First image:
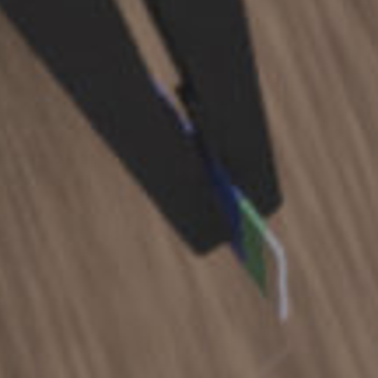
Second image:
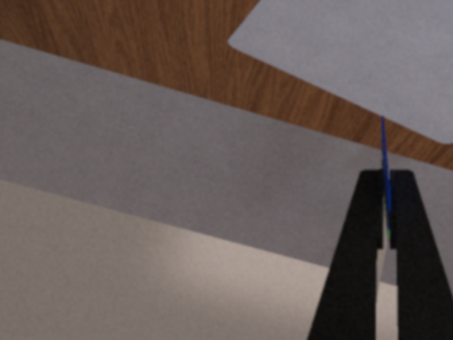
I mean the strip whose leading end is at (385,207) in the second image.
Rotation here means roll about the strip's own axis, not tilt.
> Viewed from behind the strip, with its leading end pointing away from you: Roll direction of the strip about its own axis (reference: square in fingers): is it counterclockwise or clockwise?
Counterclockwise
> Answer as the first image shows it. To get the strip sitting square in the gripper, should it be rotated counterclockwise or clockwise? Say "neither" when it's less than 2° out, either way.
Counterclockwise
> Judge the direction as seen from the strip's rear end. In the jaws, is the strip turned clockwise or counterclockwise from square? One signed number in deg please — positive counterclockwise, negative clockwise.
5
